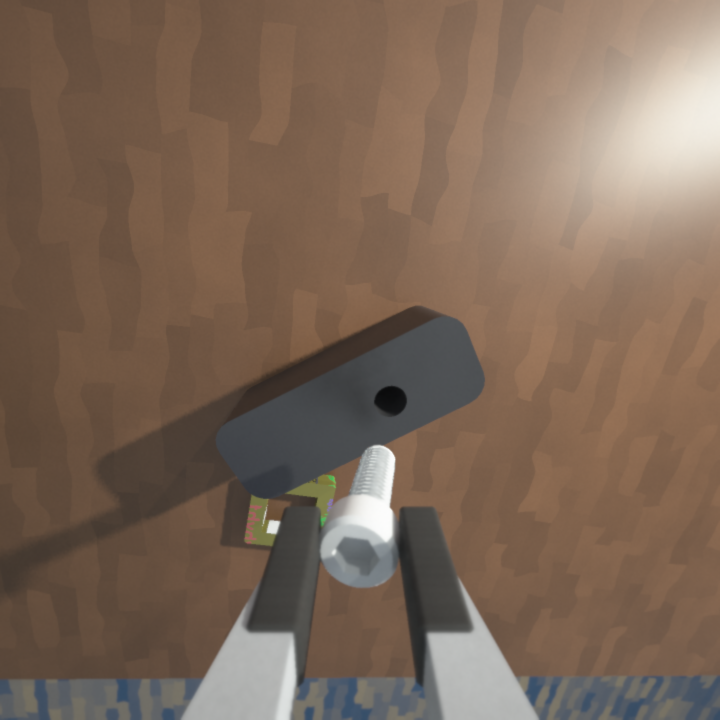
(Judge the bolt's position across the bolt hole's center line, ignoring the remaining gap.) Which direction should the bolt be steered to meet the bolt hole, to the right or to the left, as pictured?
It should be steered to the right.

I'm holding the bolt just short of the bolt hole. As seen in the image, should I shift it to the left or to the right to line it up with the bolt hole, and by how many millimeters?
To the right, 9 mm

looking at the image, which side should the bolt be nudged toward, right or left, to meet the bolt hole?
right

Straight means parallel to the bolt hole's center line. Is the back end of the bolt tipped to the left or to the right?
left

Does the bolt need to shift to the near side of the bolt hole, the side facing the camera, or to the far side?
near

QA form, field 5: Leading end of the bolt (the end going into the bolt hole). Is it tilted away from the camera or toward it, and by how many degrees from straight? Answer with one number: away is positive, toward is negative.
8°
